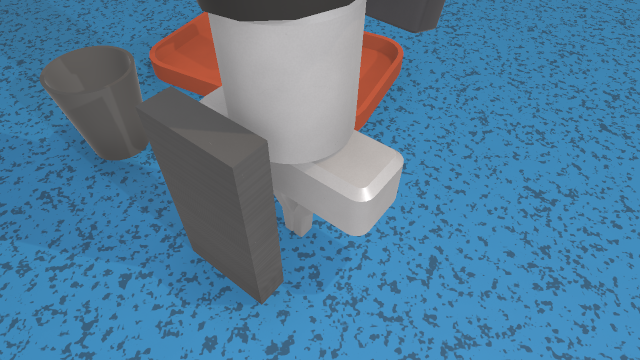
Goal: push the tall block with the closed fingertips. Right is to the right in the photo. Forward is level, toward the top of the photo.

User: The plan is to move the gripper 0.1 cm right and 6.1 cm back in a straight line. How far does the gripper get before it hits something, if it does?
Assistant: About 0.6 cm
